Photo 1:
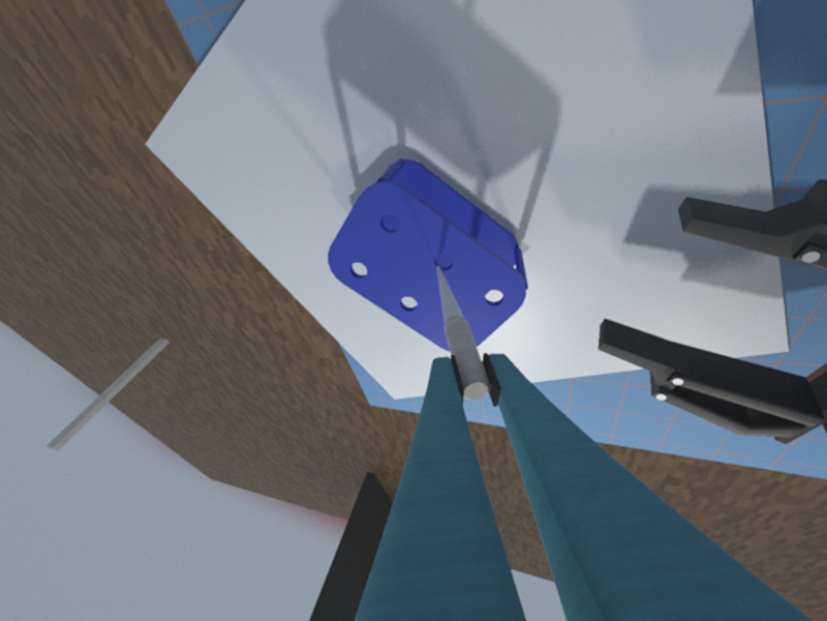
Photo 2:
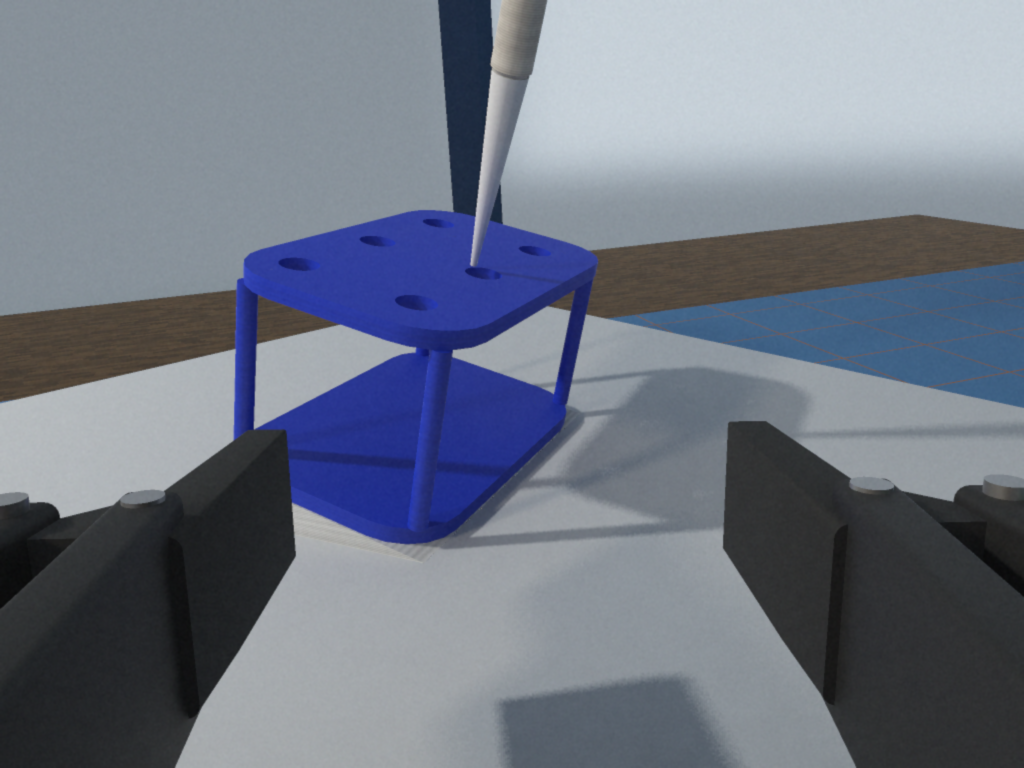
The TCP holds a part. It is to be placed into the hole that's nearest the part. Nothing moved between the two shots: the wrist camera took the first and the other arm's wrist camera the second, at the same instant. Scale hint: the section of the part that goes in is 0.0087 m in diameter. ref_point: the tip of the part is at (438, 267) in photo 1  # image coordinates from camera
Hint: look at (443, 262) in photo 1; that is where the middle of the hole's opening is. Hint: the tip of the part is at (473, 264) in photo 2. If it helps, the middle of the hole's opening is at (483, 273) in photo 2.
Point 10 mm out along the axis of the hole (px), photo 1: (441, 271)
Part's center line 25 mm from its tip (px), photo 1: (445, 291)
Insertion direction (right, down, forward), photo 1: [0.17, -0.54, 0.82]
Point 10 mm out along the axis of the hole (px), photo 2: (489, 236)
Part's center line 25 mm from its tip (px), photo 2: (490, 178)
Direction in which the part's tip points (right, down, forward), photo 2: [-0.19, 0.76, 0.62]
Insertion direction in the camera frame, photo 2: [-0.16, 0.90, 0.41]
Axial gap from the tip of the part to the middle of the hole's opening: 1.2 mm
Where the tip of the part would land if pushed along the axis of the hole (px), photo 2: (473, 269)
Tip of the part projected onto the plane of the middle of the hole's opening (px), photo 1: (438, 266)
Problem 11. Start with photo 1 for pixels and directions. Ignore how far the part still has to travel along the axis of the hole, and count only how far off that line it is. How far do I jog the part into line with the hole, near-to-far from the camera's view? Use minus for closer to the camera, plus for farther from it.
-2.9 mm
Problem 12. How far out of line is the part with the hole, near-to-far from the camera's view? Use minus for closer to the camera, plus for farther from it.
+2.9 mm
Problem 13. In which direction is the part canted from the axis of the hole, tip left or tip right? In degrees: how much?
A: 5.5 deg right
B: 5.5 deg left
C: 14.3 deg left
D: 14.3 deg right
C
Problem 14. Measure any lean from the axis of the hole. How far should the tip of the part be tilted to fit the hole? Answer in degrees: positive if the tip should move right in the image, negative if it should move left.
+14.3°
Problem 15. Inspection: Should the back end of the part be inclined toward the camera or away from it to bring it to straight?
The back end should be inclined 2.9° away from the camera.
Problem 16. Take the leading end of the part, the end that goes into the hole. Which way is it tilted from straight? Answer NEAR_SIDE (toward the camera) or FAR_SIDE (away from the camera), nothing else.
FAR_SIDE
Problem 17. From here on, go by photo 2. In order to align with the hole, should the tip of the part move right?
Yes
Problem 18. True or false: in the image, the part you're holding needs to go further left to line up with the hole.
False
